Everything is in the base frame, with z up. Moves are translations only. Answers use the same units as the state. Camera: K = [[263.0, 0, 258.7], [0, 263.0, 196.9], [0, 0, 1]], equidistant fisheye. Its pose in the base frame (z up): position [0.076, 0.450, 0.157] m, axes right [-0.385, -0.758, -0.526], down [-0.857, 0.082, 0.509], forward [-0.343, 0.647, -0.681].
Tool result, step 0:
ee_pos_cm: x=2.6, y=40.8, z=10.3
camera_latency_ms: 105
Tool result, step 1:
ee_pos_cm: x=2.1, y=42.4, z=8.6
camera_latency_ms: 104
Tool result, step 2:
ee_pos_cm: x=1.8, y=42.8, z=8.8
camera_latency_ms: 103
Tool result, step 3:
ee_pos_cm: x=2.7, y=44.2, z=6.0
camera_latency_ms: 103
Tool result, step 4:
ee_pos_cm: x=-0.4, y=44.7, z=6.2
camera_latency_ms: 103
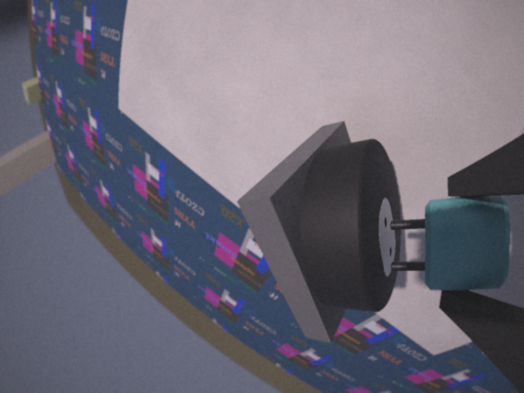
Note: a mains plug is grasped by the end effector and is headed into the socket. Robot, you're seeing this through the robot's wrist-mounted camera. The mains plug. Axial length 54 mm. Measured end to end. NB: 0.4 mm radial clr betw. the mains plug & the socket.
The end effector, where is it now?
x=-0.4, y=44.7, z=6.2

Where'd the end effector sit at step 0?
x=2.6, y=40.8, z=10.3

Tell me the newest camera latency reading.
103 ms
